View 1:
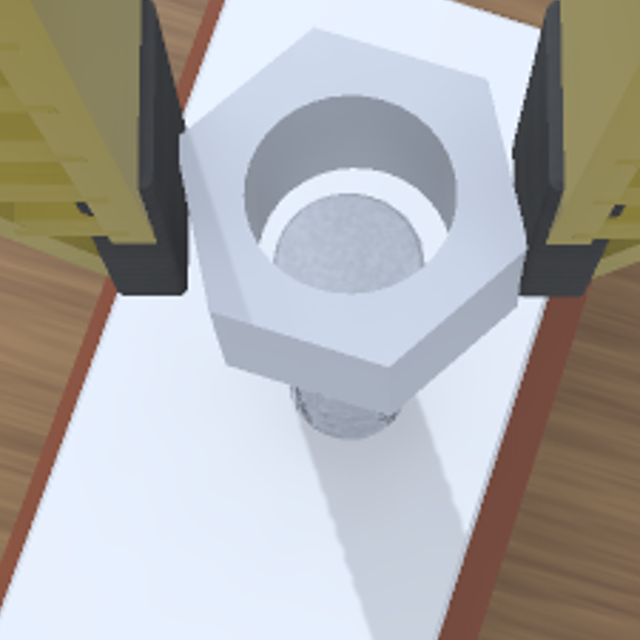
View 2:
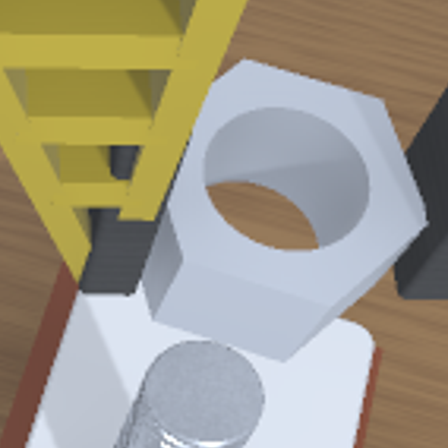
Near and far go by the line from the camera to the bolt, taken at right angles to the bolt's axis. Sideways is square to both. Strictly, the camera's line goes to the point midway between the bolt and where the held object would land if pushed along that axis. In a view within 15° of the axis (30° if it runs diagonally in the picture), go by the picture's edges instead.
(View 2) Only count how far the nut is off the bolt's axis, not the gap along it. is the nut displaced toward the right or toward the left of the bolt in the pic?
toward the left
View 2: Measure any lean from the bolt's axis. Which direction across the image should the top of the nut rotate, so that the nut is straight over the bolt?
Left
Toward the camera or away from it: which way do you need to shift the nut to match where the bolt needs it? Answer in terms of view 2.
Toward
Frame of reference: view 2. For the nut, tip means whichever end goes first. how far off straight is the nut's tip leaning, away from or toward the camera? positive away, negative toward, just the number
+2°
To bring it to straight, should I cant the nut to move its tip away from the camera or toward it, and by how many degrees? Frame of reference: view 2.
Tip toward the camera, 2°
